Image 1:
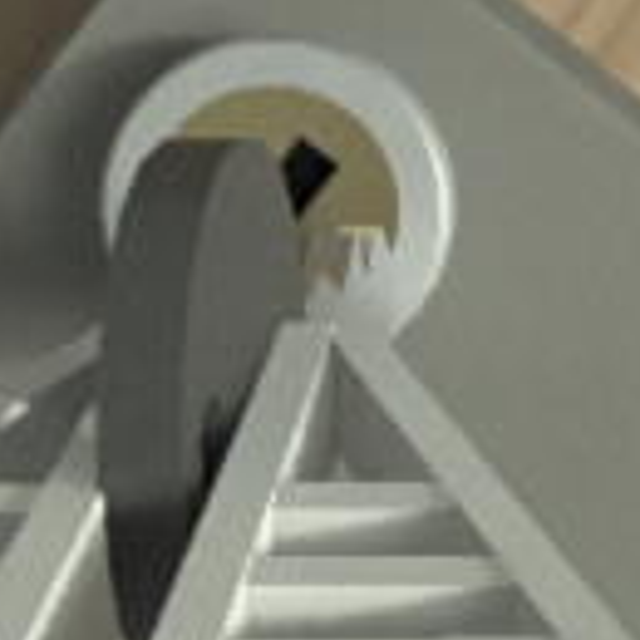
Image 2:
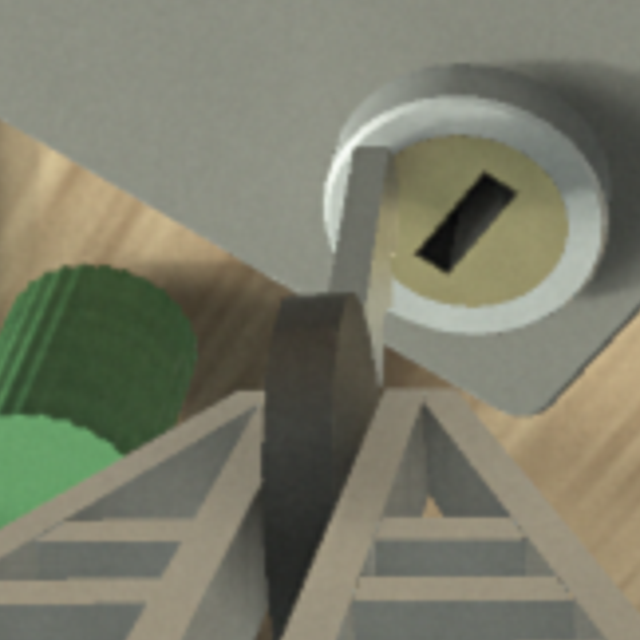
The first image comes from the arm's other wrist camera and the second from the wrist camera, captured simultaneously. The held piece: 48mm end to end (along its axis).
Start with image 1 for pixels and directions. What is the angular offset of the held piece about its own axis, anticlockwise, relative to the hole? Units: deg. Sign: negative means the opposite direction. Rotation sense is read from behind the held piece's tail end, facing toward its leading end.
38
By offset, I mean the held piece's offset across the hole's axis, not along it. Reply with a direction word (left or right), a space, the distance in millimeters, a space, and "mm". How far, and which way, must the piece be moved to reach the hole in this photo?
left 5.4 mm
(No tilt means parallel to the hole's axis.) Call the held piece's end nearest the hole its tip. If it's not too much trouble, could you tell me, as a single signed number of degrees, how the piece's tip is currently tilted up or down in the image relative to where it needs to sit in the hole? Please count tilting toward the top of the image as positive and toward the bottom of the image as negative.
+3°
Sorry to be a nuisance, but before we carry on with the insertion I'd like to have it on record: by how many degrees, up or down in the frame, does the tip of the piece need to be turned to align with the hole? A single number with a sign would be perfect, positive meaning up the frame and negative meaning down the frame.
-3°
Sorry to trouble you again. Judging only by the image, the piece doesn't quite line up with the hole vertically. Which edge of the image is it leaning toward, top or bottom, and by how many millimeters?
Bottom, 3.8 mm
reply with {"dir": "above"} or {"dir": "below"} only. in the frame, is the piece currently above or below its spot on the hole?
{"dir": "below"}
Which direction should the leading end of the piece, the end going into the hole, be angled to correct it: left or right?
left
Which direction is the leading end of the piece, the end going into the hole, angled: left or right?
right
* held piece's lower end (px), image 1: [372, 278]
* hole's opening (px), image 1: [273, 211]
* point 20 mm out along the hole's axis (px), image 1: [206, 243]
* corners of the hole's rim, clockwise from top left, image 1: [299, 133], [341, 166], [247, 287], [206, 255]
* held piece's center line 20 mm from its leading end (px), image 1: [296, 342]
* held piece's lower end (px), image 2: [380, 178]
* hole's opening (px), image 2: [465, 223]
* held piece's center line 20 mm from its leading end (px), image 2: [356, 341]
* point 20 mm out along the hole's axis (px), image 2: [435, 402]
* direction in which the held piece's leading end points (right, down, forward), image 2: [-0.08, -0.56, 0.83]
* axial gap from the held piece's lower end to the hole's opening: 0.3 mm
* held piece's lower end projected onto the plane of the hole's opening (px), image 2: [380, 176]
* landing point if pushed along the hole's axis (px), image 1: [372, 278]
